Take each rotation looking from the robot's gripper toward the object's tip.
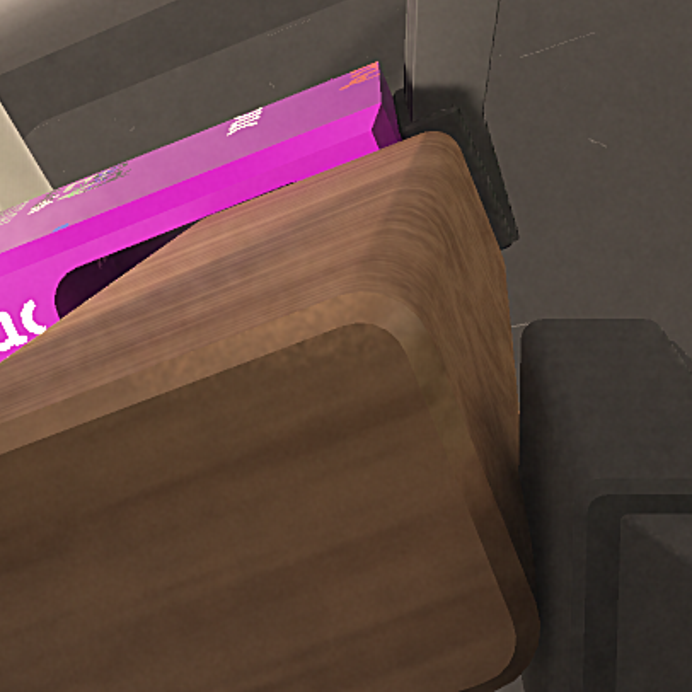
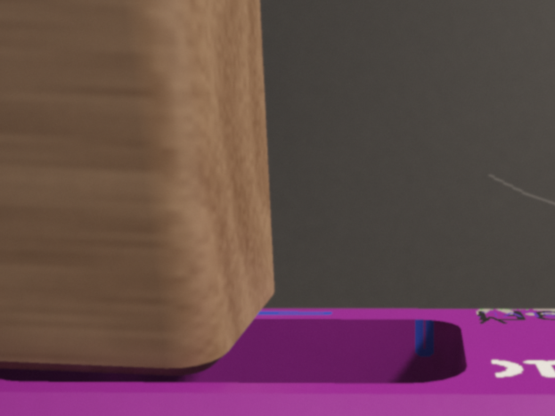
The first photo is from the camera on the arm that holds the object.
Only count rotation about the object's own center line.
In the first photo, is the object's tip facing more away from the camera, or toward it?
away
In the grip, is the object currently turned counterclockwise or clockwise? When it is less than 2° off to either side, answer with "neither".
counterclockwise
